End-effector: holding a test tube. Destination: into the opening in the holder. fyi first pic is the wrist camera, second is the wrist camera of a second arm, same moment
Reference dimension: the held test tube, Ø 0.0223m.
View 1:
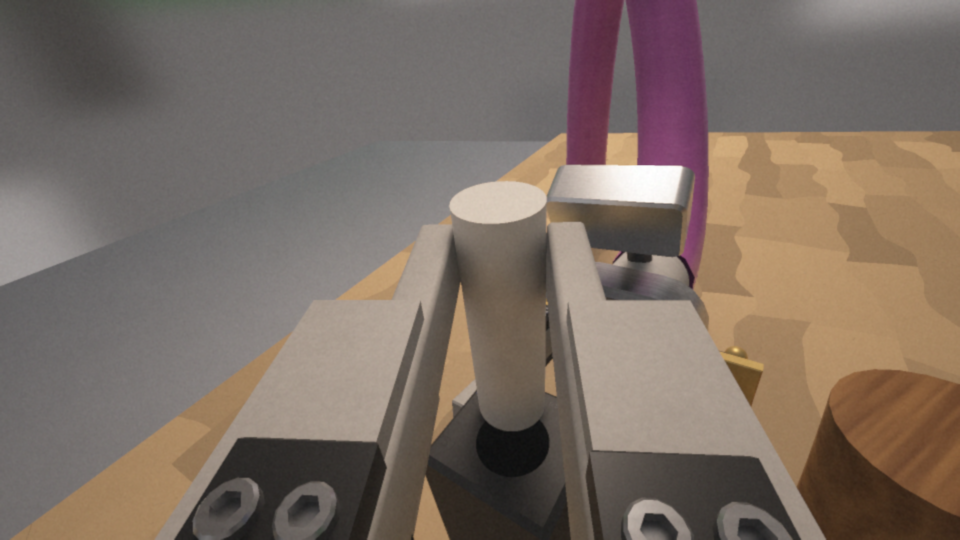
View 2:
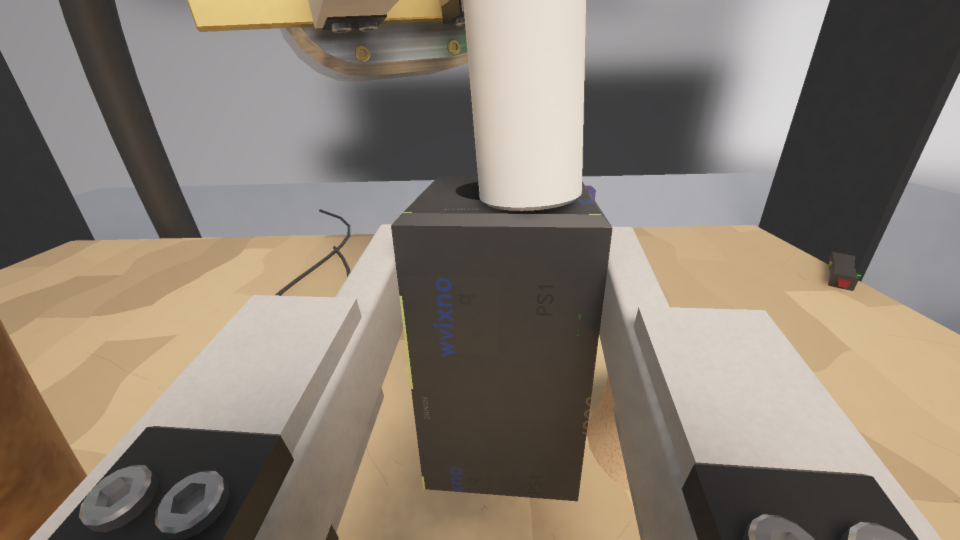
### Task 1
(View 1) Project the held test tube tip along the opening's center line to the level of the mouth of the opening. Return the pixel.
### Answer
(512, 404)
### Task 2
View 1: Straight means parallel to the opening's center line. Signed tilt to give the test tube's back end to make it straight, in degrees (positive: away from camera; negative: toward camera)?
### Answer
+3°
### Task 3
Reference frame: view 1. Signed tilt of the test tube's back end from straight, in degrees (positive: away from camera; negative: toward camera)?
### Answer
-3°
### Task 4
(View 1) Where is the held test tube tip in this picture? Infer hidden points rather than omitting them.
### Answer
(511, 402)
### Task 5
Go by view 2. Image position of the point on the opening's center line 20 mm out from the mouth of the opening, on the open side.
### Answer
(500, 103)
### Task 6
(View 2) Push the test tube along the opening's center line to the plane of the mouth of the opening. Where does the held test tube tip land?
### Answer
(529, 201)
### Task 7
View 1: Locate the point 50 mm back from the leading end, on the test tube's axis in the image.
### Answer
(503, 287)
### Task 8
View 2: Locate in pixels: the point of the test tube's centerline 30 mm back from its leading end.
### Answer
(525, 44)
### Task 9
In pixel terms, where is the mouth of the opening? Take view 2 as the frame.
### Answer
(500, 189)
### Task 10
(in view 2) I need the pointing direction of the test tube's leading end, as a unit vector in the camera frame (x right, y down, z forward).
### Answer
[0.08, 0.91, 0.40]
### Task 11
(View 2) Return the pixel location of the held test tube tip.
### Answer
(529, 198)
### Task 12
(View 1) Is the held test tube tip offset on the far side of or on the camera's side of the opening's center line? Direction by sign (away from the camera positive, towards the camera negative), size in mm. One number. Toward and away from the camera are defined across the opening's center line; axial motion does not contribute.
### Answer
13.6
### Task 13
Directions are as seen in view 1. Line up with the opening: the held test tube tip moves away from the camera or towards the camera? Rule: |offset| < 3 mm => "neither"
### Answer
towards
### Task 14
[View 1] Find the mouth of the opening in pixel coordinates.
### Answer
(512, 440)
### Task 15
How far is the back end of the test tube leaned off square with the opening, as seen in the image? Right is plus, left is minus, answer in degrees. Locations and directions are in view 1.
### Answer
2°
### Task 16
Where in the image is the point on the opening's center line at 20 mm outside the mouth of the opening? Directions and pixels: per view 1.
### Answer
(505, 398)
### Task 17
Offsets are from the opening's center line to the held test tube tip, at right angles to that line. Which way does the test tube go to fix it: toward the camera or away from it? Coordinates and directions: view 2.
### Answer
Away from the camera, 11.8 mm.
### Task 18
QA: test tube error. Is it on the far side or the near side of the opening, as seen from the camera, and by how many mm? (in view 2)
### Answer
Near side, 11.8 mm
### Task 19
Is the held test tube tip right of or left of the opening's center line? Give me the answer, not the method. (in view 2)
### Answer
right
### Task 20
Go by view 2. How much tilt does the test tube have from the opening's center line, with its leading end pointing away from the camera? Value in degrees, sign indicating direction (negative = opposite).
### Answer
-1
